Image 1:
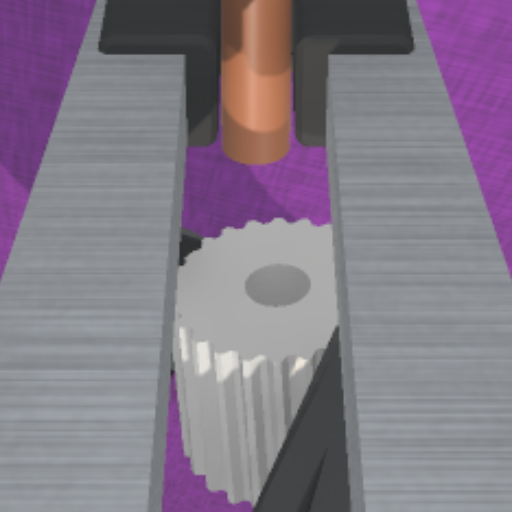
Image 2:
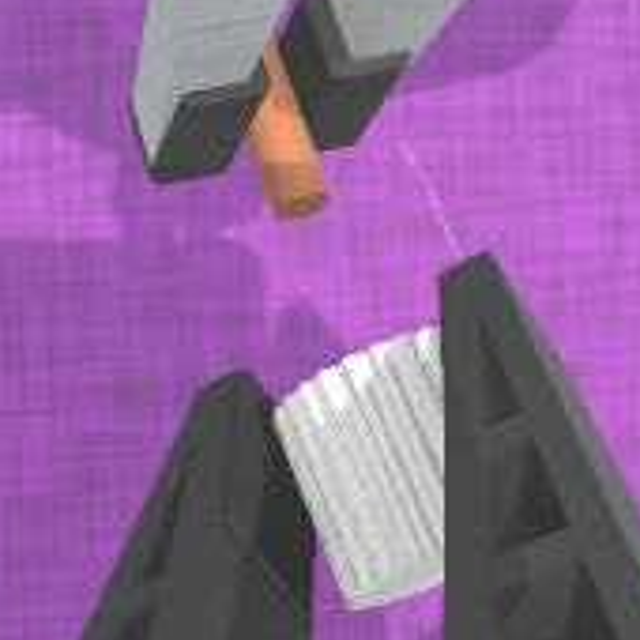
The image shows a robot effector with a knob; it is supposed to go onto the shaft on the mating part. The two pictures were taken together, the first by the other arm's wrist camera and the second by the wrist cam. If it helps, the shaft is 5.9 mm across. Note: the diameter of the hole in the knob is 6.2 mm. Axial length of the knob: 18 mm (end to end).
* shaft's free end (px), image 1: [255, 145]
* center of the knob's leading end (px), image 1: [277, 284]
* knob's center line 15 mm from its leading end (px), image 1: [285, 405]
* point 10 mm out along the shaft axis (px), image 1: [255, 238]
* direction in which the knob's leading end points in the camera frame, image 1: [-0.06, -0.89, -0.46]
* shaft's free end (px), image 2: [302, 206]
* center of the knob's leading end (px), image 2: [375, 375]
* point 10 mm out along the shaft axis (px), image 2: [336, 301]
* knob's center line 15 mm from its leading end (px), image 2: [441, 526]
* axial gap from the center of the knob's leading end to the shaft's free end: 1.7 cm
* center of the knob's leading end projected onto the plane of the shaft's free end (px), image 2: [317, 212]
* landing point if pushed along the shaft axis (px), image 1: [279, 130]

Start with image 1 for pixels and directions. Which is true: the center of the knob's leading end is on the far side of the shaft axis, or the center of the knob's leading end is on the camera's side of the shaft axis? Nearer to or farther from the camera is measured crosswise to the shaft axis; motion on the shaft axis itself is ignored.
far side

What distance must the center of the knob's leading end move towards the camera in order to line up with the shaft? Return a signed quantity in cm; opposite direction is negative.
0.2

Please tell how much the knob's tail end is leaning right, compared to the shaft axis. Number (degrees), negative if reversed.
4

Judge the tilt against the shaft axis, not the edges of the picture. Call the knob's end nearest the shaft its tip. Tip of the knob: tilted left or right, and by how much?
Left by 4°

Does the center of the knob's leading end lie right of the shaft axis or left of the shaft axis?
right

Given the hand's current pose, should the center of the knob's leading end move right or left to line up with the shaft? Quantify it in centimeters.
left, 0.2 cm

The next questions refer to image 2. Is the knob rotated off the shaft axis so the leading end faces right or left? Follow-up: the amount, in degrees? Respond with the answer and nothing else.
left, 4°

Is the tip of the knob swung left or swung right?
It's swung left.
